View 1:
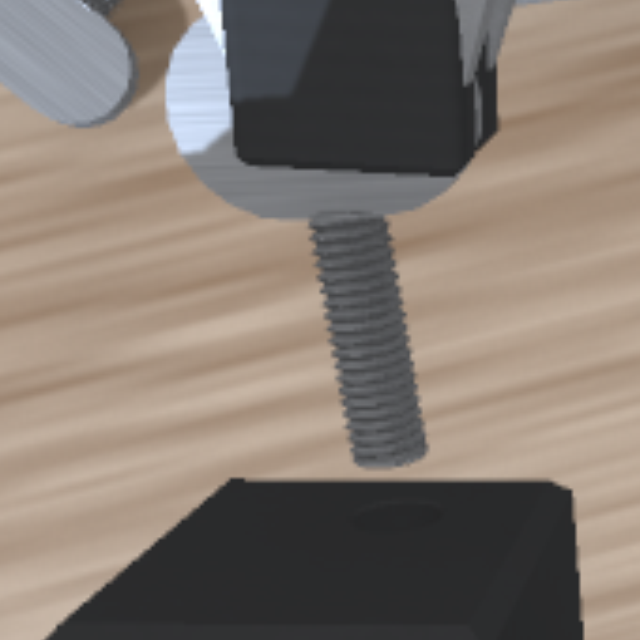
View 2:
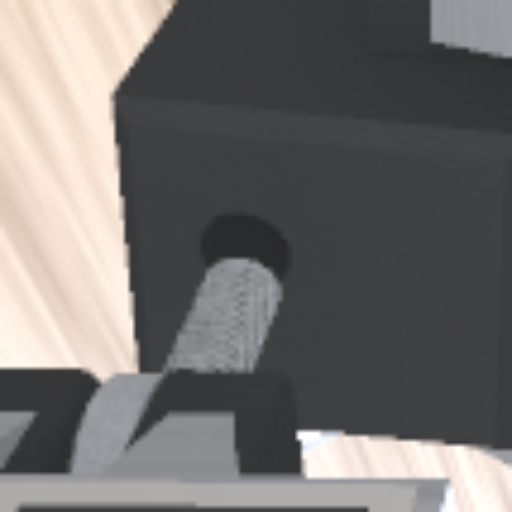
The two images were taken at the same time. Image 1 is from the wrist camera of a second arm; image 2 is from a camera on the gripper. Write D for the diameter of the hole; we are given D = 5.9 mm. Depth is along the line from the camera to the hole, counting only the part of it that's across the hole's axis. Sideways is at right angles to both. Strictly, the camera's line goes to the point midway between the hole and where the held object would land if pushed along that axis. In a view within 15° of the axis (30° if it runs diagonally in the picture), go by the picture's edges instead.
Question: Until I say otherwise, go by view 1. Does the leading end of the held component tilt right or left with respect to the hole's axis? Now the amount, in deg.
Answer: Right, 3 deg

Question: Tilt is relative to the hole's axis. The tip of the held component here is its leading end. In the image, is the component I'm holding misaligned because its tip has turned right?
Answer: Yes
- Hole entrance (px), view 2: [243, 253]

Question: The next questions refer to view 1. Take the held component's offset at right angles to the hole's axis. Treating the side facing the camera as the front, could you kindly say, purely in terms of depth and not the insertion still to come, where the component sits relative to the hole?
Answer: In front of it

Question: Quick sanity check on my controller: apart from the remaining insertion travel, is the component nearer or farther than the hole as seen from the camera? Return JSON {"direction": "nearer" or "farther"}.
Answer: {"direction": "nearer"}
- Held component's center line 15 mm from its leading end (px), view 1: [349, 225]

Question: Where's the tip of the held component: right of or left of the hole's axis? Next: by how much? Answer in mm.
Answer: Right, 0.1 mm
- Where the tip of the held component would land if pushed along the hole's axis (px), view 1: [399, 521]
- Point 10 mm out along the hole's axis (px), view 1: [378, 370]
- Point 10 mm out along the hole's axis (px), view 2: [201, 341]
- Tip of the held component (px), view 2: [243, 287]
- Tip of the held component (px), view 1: [391, 457]
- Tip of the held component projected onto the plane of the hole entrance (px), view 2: [261, 249]
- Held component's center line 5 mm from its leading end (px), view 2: [223, 335]
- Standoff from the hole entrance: 4.5 mm
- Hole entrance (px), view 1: [397, 515]
